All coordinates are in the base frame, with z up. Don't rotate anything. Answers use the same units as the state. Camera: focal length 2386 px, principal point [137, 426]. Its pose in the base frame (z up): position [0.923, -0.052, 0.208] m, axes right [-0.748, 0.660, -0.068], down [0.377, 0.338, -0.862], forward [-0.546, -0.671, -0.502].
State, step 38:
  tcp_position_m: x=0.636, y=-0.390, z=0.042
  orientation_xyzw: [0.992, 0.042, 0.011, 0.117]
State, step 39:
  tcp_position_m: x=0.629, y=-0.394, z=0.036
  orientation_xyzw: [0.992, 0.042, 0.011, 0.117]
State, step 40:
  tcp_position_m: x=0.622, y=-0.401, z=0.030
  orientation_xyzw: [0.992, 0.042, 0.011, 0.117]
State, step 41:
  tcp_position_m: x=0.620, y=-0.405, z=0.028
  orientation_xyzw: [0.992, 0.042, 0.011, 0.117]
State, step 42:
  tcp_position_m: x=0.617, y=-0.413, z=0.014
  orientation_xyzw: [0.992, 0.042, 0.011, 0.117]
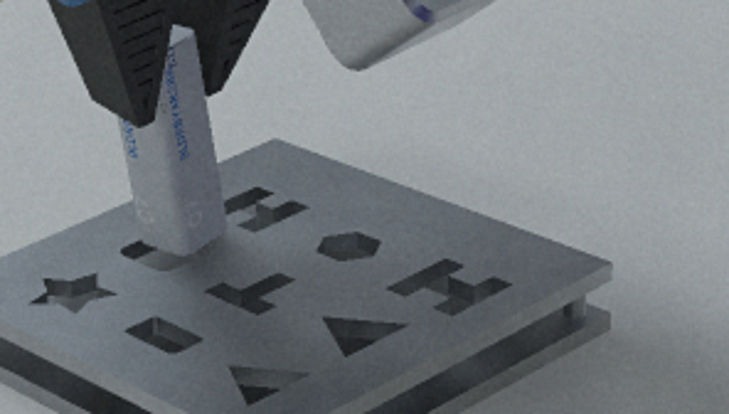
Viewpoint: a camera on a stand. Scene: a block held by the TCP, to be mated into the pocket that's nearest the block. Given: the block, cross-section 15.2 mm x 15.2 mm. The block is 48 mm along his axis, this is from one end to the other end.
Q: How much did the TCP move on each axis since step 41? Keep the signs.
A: x=-0.003, y=-0.008, z=-0.014

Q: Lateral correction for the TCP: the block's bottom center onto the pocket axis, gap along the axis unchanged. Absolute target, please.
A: x=0.623, y=-0.412, z=0.014

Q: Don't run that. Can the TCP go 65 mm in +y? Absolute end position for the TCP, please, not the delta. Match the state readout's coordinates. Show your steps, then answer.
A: Now at x=0.617, y=-0.413, z=0.014
Move by x=0.000, y=0.065, z=0.000
x: 0.617 + 0.000 = 0.617
y: -0.413 + 0.065 = -0.348
z: 0.014 + 0.000 = 0.014
Answer: x=0.617, y=-0.348, z=0.014

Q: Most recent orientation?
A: [0.992, 0.042, 0.011, 0.117]
